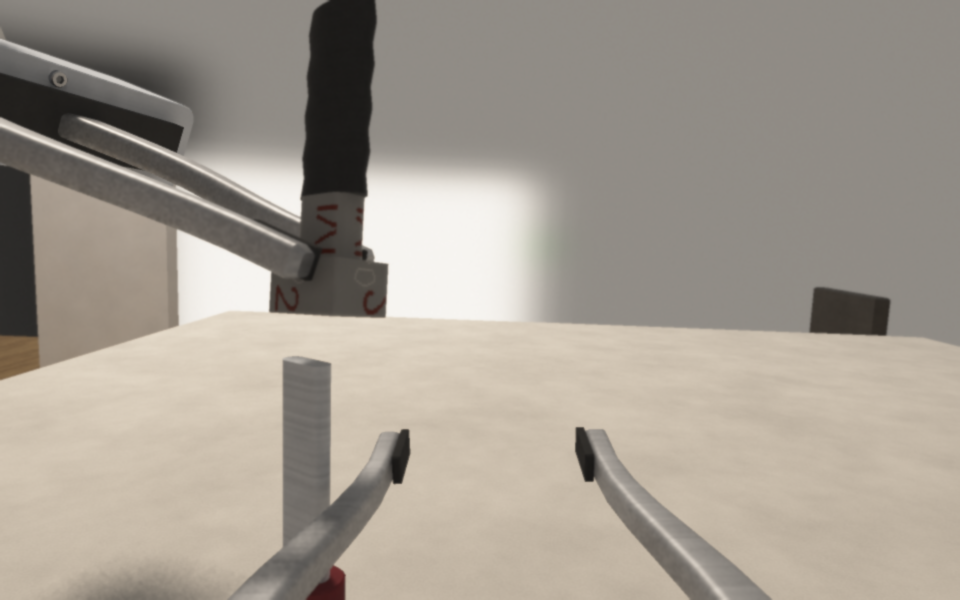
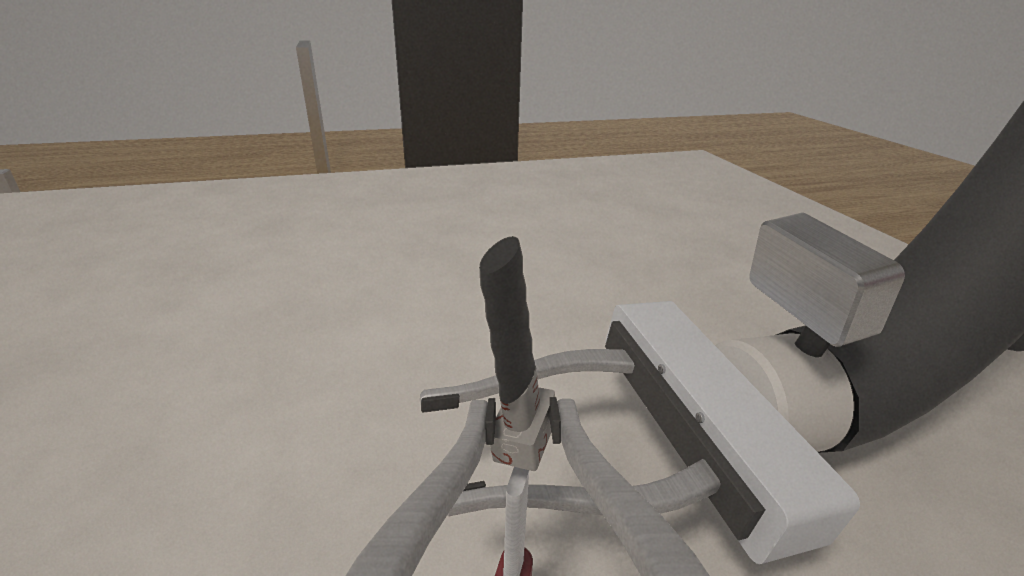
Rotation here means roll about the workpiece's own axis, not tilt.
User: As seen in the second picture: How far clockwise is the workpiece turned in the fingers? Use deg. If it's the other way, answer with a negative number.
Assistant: 20
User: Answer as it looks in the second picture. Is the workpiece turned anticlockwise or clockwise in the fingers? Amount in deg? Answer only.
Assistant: 20° clockwise
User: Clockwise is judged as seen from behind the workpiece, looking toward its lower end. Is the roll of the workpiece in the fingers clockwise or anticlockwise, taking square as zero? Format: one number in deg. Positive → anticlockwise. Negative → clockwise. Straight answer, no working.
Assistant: -20
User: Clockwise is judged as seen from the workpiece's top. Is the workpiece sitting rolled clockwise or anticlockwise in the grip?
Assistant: clockwise
